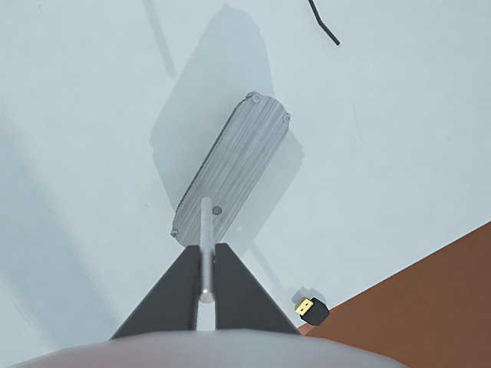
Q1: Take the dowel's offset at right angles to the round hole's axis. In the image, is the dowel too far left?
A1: Yes
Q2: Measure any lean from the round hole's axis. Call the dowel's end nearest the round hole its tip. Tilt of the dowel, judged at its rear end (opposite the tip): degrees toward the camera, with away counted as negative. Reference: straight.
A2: -4.5°
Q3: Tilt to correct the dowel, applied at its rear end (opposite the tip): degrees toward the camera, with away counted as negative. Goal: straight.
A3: 4.5°
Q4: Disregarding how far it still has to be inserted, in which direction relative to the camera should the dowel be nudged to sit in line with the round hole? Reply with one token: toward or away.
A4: away
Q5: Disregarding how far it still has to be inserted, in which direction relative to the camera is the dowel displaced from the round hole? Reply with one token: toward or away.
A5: toward
